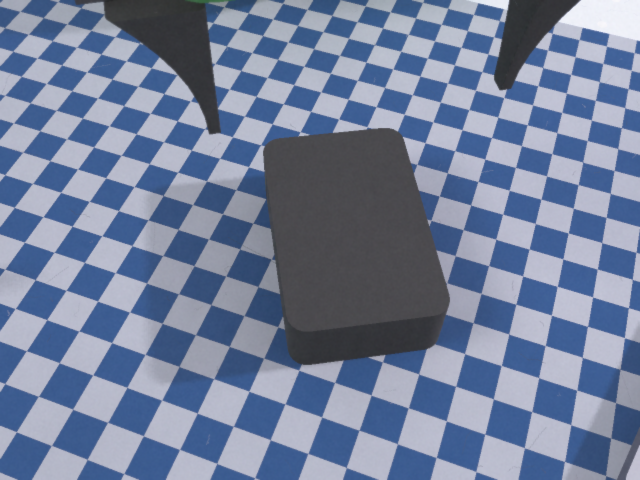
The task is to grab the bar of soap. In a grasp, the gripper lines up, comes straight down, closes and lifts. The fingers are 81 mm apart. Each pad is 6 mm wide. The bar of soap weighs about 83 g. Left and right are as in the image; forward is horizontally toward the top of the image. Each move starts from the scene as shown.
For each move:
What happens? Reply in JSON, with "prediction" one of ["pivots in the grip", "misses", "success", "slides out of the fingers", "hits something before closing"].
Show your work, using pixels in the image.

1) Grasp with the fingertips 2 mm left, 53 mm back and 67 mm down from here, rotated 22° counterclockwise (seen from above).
Open fingertips: (236, 448) and (443, 313)
Their height above the table: 12 mm
Way in: a finger hits the bar of soap at (444, 289).
Answer: {"prediction": "hits something before closing"}

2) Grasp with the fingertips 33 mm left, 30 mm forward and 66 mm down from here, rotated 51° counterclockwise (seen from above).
Open fingertips: (208, 251) and (310, 105)
Their height above the table: 12 mm
Way in: clear.
The fingers overlap it by 12 mm from their tips.
They meet a corner or a slope.
That's too steep for friction to hold.
Answer: {"prediction": "slides out of the fingers"}

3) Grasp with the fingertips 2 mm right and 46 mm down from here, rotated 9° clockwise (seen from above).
Open fingertips: (238, 209) and (478, 198)
Their height above the table: 33 mm
Way in: clear.
Between the pads: nothing. They close 8 mm short of it.
Answer: {"prediction": "misses"}
